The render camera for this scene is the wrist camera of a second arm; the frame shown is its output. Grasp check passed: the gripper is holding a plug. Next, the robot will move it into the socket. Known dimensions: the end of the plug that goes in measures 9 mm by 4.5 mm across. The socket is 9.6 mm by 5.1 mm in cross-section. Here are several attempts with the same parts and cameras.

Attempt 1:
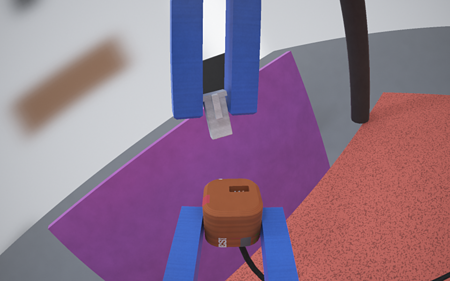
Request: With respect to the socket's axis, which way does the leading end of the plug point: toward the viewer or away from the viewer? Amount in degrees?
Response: away, 1°
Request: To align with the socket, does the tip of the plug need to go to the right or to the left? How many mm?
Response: right, 8.0 mm
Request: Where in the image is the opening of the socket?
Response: [239, 188]
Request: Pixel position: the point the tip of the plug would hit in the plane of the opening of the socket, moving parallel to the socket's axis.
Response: [222, 188]
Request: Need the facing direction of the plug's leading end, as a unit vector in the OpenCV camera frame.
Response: [0.19, 0.91, 0.38]

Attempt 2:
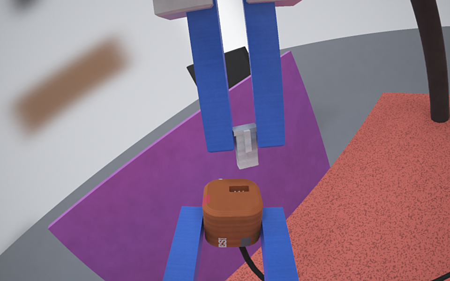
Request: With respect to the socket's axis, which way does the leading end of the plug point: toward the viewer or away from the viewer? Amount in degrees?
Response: away, 4°
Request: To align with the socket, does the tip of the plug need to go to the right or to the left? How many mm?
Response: left, 3.7 mm
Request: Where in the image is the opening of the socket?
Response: [239, 188]
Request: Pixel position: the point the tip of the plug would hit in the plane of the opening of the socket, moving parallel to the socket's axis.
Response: [246, 188]
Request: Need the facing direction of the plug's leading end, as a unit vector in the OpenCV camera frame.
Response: [0.12, 0.89, 0.44]

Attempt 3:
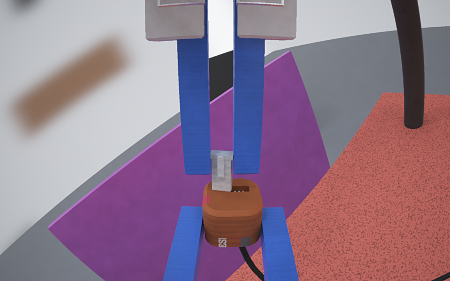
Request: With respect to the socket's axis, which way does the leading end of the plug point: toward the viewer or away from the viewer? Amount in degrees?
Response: 0°
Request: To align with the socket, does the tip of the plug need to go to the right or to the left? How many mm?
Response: right, 8.1 mm
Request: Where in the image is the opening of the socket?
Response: [239, 188]
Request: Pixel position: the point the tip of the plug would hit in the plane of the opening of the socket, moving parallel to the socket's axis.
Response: [222, 188]
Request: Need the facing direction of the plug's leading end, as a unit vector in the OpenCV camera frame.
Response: [0.00, 0.92, 0.38]

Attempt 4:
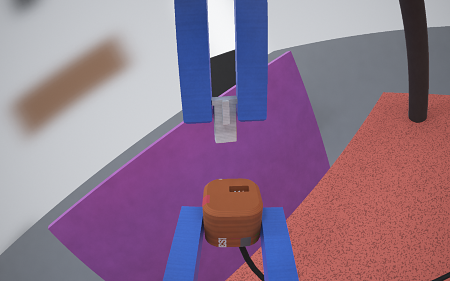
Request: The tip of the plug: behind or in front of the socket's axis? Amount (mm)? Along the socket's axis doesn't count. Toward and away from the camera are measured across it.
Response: in front, 0.6 mm
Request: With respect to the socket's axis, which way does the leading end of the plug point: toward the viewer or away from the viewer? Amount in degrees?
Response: away, 4°
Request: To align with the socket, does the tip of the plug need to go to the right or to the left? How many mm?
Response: right, 6.3 mm
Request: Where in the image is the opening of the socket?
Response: [239, 188]
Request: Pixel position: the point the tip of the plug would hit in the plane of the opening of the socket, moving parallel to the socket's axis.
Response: [226, 189]
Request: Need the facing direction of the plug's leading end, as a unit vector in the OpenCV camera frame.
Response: [0.03, 0.90, 0.44]

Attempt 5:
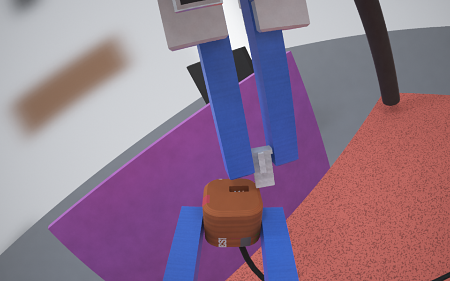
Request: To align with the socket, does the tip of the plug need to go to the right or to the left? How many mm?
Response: left, 12.2 mm
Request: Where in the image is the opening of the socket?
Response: [239, 188]
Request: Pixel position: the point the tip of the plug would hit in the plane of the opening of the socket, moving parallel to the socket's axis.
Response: [264, 188]
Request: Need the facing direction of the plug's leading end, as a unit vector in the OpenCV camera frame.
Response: [0.20, 0.91, 0.37]

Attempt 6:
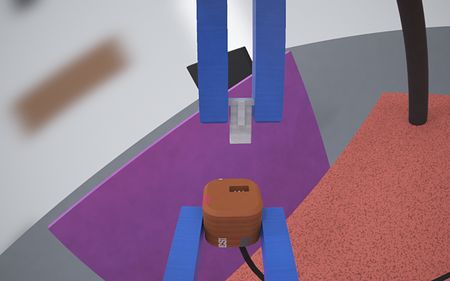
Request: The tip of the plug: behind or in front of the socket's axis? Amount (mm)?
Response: 0.0 mm
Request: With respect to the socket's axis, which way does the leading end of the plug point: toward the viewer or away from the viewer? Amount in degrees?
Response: 0°
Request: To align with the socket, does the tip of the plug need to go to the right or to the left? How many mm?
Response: 0.0 mm
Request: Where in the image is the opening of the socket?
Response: [239, 188]
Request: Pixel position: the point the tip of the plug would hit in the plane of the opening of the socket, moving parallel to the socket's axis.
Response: [239, 188]
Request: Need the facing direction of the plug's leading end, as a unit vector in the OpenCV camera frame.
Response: [0.01, 0.92, 0.38]

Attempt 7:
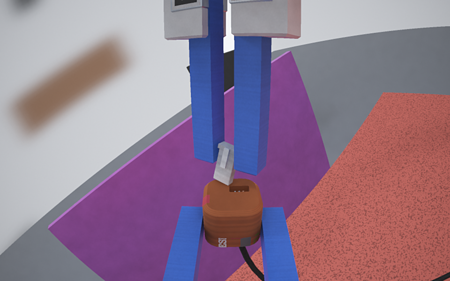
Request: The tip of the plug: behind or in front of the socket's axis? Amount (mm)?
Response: behind, 5.8 mm
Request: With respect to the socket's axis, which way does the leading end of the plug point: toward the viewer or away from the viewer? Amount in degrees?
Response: 0°
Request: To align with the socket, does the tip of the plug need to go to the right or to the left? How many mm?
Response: right, 8.0 mm
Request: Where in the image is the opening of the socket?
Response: [239, 188]
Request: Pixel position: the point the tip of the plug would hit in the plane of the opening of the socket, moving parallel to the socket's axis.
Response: [222, 182]
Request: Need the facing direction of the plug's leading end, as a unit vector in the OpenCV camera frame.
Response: [-0.20, 0.90, 0.38]
